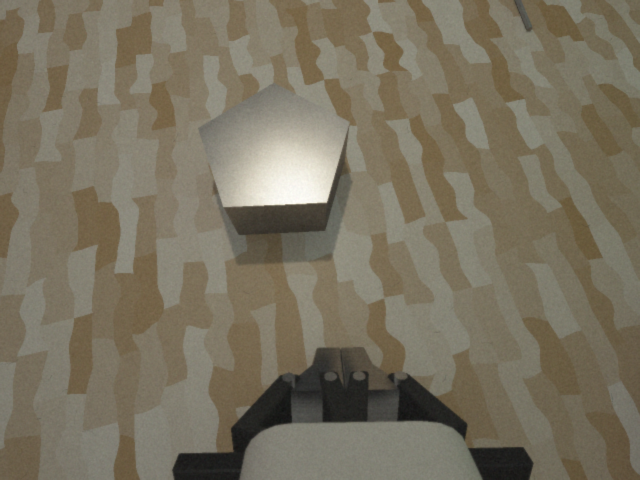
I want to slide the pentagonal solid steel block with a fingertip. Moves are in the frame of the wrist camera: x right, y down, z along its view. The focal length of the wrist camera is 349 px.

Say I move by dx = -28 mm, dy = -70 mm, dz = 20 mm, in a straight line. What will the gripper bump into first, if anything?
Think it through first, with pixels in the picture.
Path of the gripper's tip: [340, 363] to [280, 203]
Height above the table: 6 mm to 13 mm
After 61 mm, a finger hits the pentagonal solid steel block at [271, 219].
Answer: The pentagonal solid steel block
